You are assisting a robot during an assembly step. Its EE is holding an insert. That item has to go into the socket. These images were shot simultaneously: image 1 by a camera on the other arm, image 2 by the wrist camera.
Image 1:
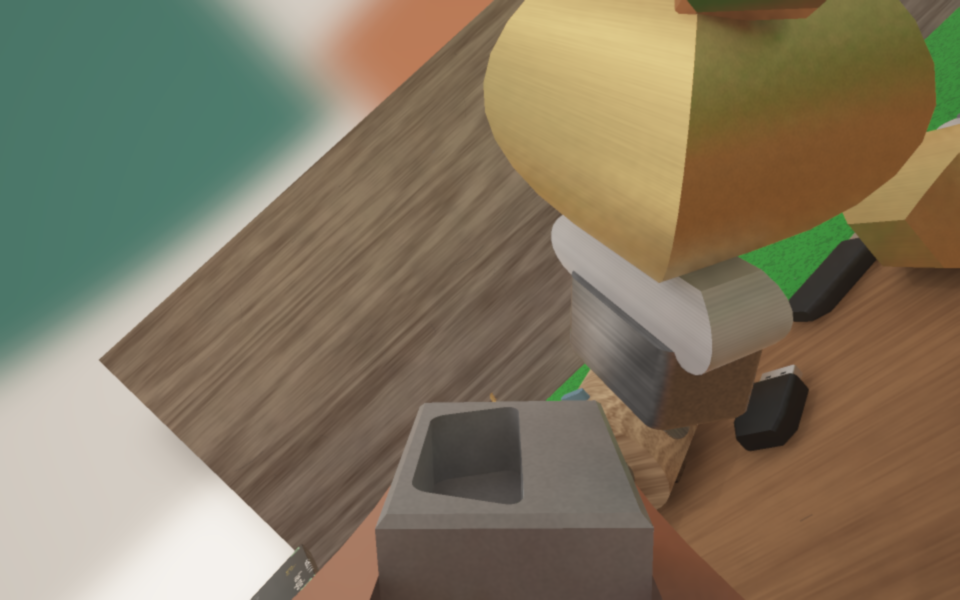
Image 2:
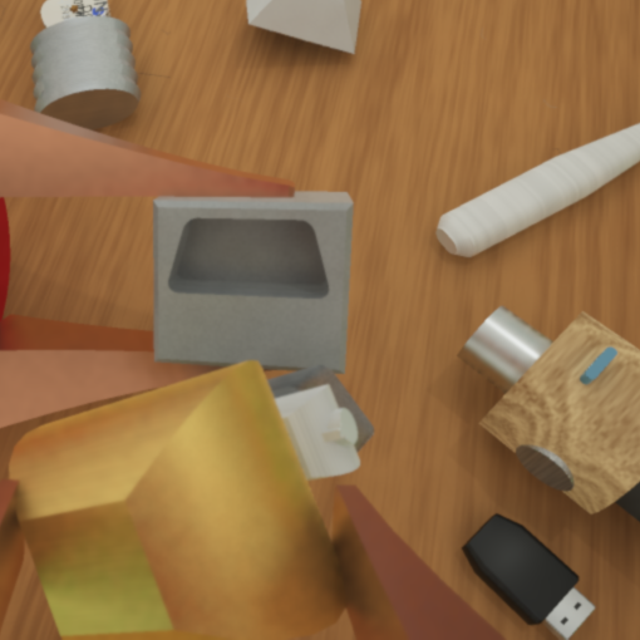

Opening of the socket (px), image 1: (471, 447)
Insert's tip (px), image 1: (642, 371)
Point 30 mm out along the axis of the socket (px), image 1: (464, 279)
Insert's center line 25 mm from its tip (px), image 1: (656, 255)
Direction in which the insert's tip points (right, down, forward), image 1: [0.07, 0.83, 0.56]
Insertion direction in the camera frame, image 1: [0.03, 0.98, 0.21]
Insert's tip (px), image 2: (288, 413)
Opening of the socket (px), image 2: (247, 257)
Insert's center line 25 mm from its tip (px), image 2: (235, 455)
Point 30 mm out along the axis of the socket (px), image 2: (235, 289)
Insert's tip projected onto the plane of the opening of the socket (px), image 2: (288, 396)
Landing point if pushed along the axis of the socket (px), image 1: (641, 421)
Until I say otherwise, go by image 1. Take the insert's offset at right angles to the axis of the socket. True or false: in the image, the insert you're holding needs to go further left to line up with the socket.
True
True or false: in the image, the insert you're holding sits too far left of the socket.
False
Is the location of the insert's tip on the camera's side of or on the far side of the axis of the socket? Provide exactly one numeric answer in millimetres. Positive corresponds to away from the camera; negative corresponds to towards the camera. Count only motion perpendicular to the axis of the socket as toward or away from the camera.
13.0
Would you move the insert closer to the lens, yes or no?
Yes
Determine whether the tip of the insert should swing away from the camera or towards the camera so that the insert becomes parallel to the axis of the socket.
Towards
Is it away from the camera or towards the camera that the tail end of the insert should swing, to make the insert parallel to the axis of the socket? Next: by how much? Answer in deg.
Away, 22 degrees
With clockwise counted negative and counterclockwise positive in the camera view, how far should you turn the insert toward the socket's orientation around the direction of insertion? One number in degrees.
-26°
